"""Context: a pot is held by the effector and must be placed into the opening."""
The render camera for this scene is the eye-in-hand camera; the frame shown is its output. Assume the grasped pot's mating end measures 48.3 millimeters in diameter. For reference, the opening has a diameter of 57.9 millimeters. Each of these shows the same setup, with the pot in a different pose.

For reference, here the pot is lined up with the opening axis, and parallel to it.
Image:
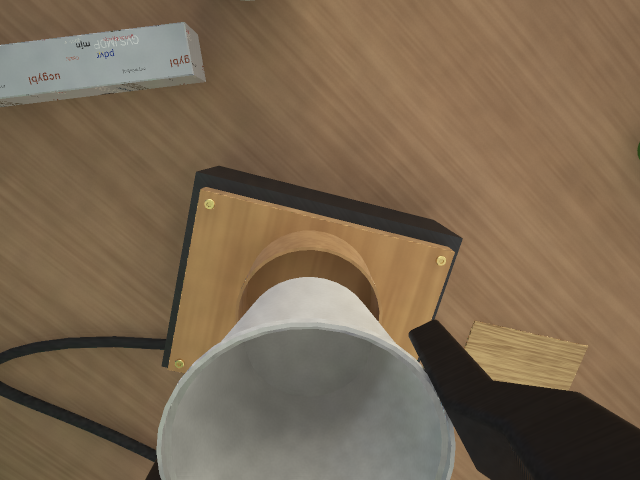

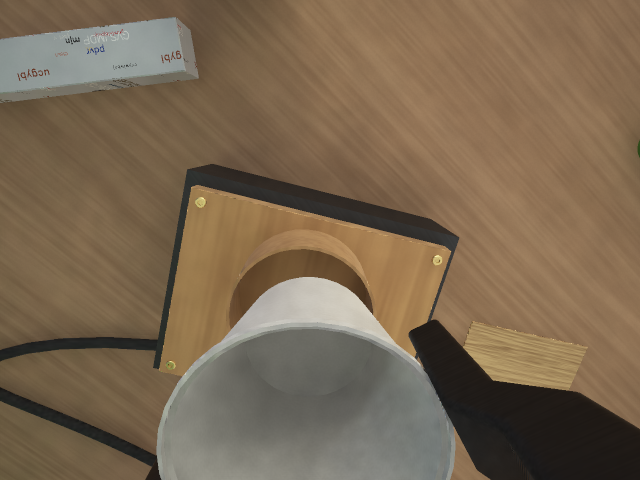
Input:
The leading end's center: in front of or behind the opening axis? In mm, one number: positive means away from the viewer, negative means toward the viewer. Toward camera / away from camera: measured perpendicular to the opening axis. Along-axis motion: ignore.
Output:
1.2

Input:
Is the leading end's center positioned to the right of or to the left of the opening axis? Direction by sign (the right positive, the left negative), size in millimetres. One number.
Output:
3.1

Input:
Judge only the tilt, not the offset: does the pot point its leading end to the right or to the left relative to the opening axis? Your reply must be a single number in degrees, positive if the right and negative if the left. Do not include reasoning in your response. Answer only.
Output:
0

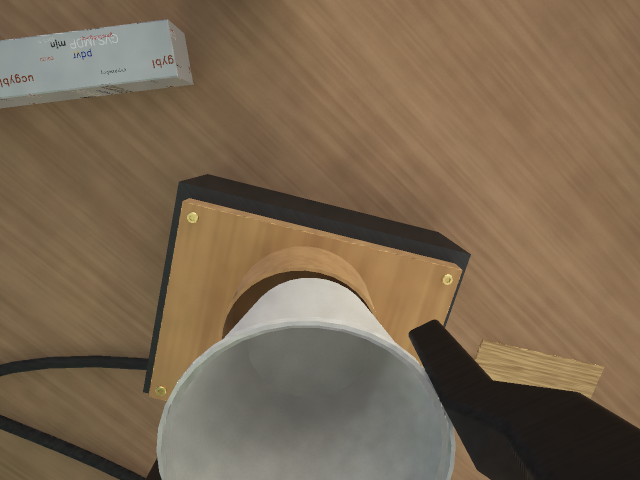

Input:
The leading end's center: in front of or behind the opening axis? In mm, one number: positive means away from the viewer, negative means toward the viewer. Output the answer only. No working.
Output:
-2.4

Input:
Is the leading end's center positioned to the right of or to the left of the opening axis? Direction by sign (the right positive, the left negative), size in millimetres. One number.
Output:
3.3

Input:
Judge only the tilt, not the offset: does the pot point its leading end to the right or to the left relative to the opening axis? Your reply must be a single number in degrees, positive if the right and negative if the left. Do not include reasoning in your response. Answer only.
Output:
0

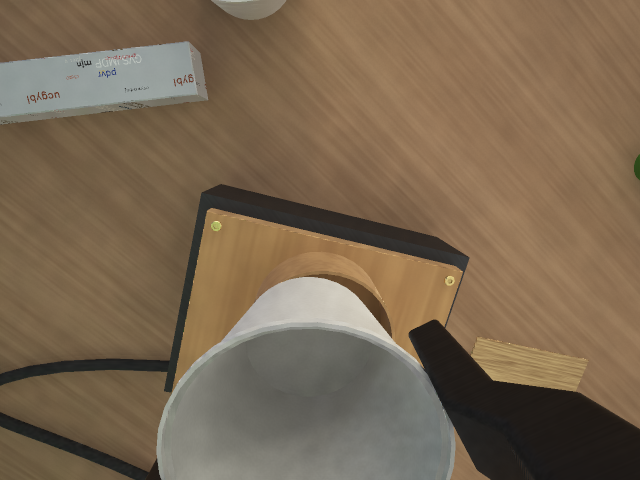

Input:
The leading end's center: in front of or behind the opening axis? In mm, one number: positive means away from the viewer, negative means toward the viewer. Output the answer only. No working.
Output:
-8.5

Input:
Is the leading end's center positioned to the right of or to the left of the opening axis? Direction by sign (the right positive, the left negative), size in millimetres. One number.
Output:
-4.6

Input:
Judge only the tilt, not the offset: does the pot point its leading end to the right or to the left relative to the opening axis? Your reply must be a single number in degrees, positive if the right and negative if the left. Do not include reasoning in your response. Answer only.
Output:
2

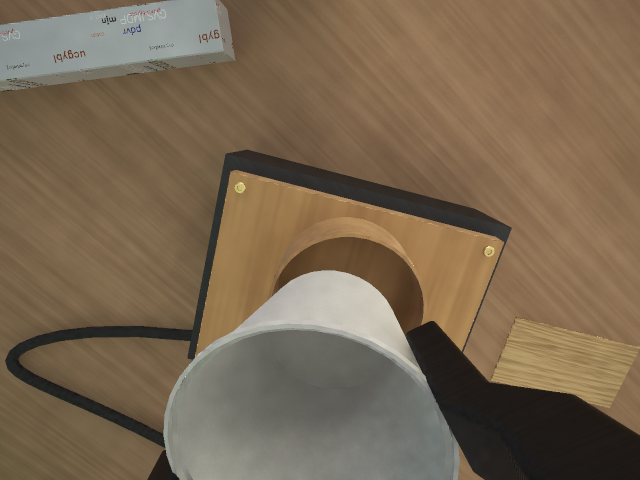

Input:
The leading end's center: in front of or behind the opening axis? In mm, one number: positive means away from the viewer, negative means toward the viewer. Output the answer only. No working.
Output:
4.6

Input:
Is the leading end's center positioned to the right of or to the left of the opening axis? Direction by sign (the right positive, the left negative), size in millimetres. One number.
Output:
-6.5

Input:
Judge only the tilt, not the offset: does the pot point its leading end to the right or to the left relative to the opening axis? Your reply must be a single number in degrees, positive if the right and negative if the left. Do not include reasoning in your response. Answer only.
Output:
6

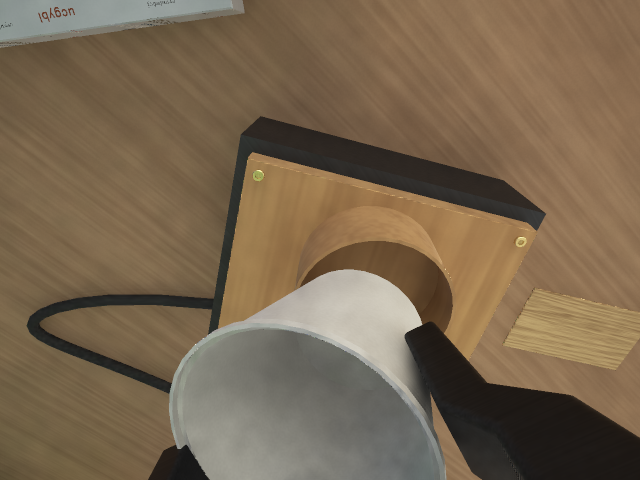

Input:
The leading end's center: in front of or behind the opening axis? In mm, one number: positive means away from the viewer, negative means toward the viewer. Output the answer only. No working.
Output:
2.7

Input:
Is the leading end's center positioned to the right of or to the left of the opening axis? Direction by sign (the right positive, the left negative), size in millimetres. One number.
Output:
-7.4

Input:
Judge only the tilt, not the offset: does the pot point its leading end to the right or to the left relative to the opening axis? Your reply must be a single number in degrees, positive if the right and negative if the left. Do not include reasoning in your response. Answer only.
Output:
16
